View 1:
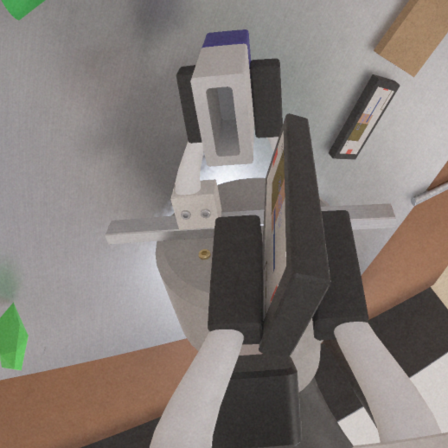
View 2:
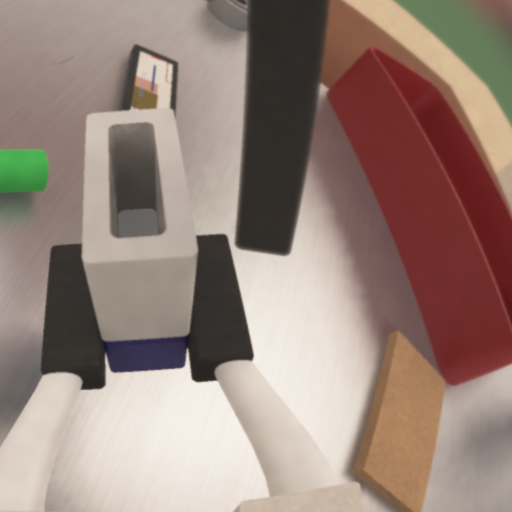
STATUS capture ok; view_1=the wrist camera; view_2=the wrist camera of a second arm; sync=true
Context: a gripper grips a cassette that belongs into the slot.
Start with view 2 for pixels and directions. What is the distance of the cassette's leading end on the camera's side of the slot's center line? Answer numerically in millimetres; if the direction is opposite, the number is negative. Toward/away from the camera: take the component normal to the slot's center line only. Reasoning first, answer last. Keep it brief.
View 2: leading end at [269, 193], slot at [134, 172]
View 1: leading end at [286, 149], slot at [223, 123]
Let g be the gap along the axis, d the offset away from view 2's camera, and s the offset to the right in view 2
s ≈ 18.2 mm
In view 2 it looks -3.6 mm out along the axis: 0.73 g + 0.68 d - 0.13 s = -3.6
In view 1 it looks 5.0 mm out along the axis: 0.54 g - 0.84 d - 0.04 s = 5.0
Solving: g = 2.9 mm, d = -4.9 mm
Final answer: 4.9

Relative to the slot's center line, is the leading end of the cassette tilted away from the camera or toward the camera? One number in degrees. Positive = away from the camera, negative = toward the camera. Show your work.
Leading end at [269, 193]
20 mm back along its center line: [284, 43]
If it were straight, that would be at [298, 55]
The difference has a component of 12.7 px away from the camera
At about 4.73 px/mm, that's 12.7 / 4.73 = 2.7 mm
Its rear end leans asin(2.7 / 20) = 8° that way, so its leading end points toward the camera
Final answer: -8

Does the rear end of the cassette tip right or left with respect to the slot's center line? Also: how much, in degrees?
3 degrees left

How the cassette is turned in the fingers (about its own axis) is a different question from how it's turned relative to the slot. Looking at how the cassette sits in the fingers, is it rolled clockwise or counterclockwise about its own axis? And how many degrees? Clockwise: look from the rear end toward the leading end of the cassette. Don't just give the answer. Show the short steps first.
Across its leading end, its midline runs from [248, 190] to [290, 196]
Square in the fingers, that would run from [248, 195] to [289, 192]
So it's rolled about 19° clockwise
Final answer: 19 degrees clockwise

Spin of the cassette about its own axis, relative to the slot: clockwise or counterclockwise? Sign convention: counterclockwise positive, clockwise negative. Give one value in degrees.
-19

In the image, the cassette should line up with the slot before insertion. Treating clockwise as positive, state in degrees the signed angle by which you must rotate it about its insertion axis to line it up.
-19°

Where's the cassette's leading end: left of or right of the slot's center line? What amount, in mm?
18.2 mm right
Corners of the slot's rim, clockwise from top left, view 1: [205, 88], [232, 86], [240, 155], [216, 157]
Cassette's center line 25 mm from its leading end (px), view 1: [287, 200]
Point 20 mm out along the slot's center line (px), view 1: [218, 168]
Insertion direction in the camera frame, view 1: [-0.05, -0.76, 0.64]
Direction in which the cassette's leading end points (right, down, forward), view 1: [-0.02, -0.67, 0.75]
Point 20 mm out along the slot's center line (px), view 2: [125, 45]
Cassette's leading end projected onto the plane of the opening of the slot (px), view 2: [265, 209]
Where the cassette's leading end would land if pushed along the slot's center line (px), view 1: [285, 143]
